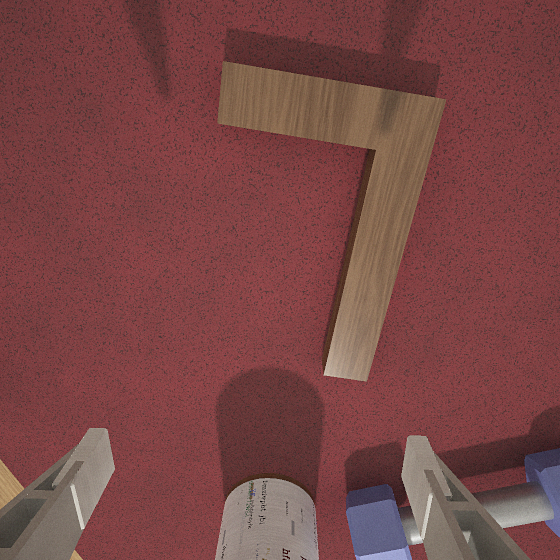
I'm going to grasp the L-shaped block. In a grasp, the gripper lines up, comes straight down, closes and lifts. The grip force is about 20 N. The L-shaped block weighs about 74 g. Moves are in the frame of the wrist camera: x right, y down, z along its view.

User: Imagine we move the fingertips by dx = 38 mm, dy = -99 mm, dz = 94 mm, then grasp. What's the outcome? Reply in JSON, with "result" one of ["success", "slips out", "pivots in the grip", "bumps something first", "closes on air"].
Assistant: {"result": "success"}

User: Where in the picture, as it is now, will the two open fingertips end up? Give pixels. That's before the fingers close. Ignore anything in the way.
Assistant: [245, 211] and [418, 213]

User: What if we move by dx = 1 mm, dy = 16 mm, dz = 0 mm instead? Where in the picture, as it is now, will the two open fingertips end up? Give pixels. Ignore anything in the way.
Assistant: [114, 494] and [406, 502]

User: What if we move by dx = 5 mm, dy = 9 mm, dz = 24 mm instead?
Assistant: [150, 445] and [398, 452]

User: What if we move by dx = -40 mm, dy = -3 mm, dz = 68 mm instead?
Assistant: [91, 385] and [284, 390]

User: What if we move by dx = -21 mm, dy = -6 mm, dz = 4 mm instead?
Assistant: [58, 428] and [340, 435]
